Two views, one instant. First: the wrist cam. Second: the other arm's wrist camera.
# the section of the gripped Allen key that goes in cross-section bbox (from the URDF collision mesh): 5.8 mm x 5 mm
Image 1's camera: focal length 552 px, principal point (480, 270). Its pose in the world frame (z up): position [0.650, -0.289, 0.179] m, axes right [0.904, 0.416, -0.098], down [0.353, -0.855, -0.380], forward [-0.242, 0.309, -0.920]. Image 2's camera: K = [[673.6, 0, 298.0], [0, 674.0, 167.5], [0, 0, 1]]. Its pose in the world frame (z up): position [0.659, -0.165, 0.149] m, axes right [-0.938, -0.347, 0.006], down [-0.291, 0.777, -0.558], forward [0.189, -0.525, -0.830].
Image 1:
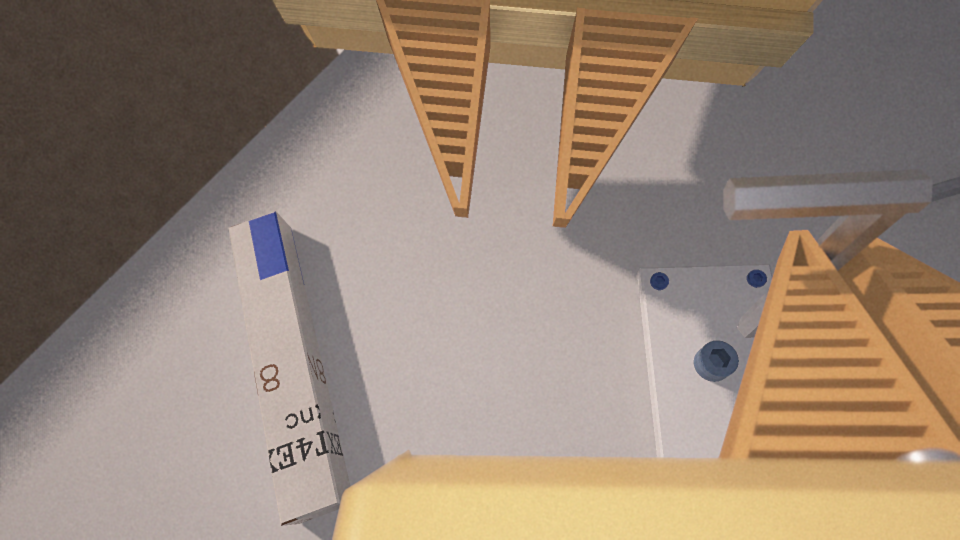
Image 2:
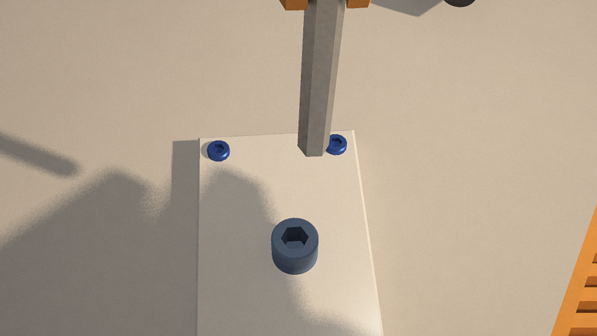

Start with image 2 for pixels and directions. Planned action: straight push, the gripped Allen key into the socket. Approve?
Not yet. Move the gripped Allen key 3 mm left and 1 mm closer to the camera. Then slide it straight in.
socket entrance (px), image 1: (719, 358)
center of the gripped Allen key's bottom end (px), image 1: (748, 327)
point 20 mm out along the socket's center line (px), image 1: (743, 339)
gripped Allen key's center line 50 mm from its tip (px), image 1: (854, 230)
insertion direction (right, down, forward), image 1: [0.10, 0.38, 0.92]
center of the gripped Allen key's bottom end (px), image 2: (313, 146)
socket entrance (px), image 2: (294, 237)
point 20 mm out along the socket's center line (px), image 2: (295, 190)
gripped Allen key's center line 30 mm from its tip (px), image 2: (322, 28)
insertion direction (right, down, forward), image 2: [-0.01, 0.56, 0.83]
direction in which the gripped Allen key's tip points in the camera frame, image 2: [-0.03, 0.55, 0.84]
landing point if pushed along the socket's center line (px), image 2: (309, 233)
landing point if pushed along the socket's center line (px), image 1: (708, 360)
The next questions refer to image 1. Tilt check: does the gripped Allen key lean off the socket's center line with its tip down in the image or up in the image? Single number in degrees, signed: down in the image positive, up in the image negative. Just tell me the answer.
1
